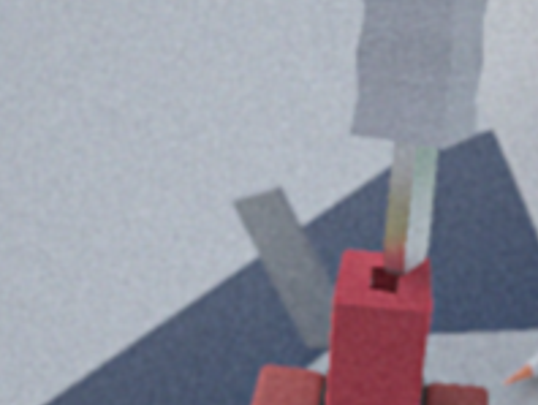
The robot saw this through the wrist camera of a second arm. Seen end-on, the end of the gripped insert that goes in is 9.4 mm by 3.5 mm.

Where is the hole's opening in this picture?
(384, 278)
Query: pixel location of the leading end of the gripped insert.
(403, 266)
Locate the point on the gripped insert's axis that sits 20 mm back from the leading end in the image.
(417, 123)
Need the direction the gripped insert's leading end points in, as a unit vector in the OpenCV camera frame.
[-0.07, 0.96, 0.28]
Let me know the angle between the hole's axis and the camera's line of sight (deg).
67
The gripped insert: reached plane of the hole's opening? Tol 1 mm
yes
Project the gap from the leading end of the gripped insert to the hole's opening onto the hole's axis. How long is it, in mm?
0.5 mm
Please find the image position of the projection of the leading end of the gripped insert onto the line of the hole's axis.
(385, 275)
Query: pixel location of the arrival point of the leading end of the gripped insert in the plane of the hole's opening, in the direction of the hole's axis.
(402, 269)
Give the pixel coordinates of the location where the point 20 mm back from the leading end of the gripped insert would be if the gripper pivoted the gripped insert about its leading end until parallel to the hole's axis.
(416, 125)
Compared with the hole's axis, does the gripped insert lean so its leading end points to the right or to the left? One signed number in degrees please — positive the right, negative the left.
0
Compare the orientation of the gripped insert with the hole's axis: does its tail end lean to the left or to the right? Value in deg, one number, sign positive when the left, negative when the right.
0
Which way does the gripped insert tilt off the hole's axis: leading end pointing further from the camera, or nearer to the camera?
nearer
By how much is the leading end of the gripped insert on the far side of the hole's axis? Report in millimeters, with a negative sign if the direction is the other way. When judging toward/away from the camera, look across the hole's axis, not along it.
3.7
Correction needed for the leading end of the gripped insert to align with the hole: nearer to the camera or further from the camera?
nearer
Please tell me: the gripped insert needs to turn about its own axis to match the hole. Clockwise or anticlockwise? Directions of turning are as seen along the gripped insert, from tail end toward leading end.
anticlockwise
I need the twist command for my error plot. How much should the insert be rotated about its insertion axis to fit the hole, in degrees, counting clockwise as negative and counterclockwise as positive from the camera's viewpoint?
20°
